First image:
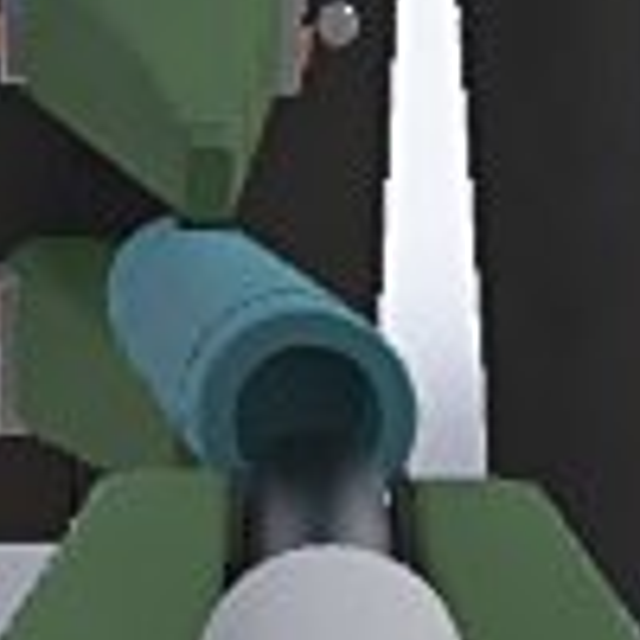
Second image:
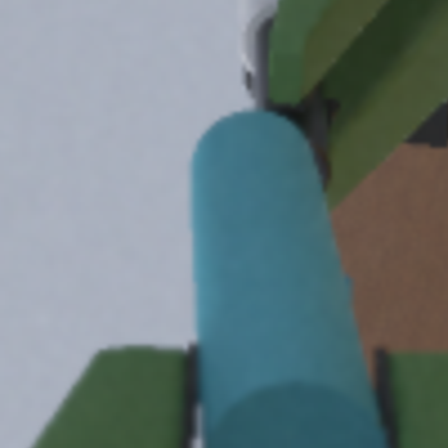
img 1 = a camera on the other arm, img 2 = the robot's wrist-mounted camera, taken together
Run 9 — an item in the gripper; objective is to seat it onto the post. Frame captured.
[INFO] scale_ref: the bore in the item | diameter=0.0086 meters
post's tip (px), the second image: (292, 174)
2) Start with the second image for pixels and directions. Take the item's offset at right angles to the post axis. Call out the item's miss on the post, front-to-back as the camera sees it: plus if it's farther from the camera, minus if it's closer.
-0.8 mm
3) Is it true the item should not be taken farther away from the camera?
No
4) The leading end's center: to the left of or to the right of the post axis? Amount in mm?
left, 4.1 mm
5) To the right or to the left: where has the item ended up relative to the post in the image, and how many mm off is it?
To the left, 4.1 mm
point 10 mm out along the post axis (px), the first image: (313, 464)
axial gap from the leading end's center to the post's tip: 0.8 mm
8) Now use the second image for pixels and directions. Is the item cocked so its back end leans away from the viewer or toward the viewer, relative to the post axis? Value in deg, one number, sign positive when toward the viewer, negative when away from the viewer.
+6
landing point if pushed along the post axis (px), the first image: (308, 422)
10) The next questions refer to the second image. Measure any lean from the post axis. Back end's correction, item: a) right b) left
b
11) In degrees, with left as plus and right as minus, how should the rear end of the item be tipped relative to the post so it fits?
+2°
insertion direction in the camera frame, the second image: [0.00, -0.53, 0.85]
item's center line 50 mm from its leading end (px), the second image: (275, 330)
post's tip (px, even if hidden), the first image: (315, 495)
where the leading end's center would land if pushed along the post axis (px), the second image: (252, 167)
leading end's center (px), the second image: (252, 170)
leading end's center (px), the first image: (307, 419)
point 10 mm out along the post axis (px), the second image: (294, 211)
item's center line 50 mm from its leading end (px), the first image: (222, 331)
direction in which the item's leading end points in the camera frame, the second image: [-0.03, -0.43, 0.90]
